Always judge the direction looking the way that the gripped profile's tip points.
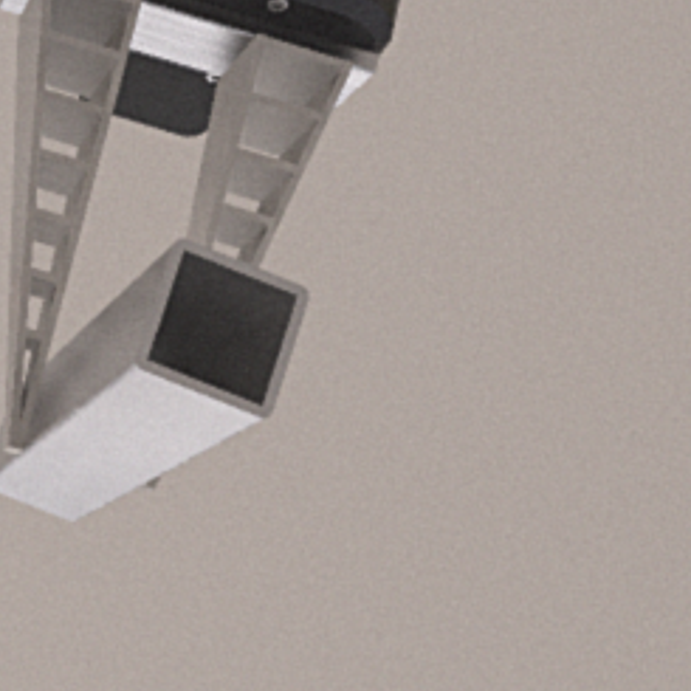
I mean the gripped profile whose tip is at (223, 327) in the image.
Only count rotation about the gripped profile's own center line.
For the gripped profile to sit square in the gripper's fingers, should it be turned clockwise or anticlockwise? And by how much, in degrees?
5° clockwise
